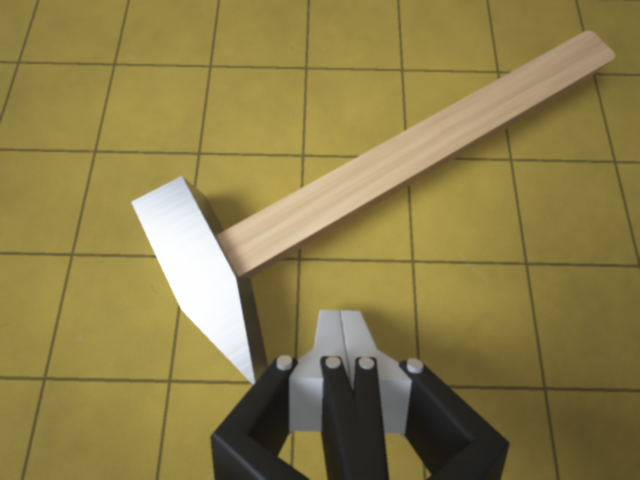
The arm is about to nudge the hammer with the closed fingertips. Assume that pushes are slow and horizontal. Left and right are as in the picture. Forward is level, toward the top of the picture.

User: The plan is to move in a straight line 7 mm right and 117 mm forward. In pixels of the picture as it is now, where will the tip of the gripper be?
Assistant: (349, 110)

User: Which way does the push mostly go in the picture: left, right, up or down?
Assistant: up

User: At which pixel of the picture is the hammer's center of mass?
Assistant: (240, 246)

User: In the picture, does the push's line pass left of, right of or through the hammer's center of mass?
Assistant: Right of it

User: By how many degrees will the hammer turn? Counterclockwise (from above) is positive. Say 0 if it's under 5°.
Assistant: 34
